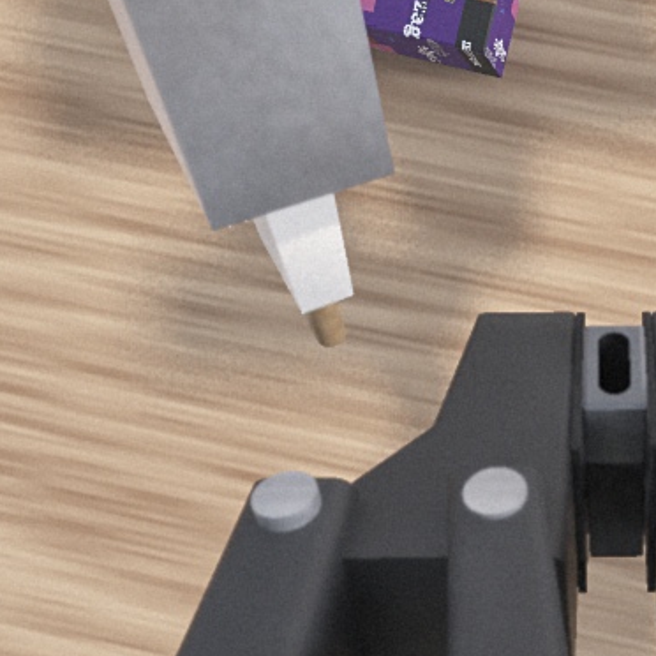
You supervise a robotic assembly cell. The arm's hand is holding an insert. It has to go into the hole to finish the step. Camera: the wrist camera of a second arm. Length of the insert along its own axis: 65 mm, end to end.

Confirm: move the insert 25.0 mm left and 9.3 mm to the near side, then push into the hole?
Not yet. That move goes the wrong way. Turn the insert 31° clockwise, as seen from its tail end. Move the insert 25.0 mm right and 9.3 mm to the near side. Then push it straight in.
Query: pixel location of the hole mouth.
[614, 362]
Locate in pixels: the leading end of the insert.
[323, 322]
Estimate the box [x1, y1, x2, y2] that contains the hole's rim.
[597, 332, 631, 394]
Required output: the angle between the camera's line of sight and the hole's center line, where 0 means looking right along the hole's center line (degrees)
45
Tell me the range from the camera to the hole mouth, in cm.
8.0 cm
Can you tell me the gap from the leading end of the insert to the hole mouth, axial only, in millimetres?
2.1
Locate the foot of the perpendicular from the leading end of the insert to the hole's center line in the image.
[614, 345]
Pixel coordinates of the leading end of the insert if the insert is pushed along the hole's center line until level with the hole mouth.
[328, 339]
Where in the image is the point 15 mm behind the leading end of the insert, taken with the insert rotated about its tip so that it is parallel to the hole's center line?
[279, 184]
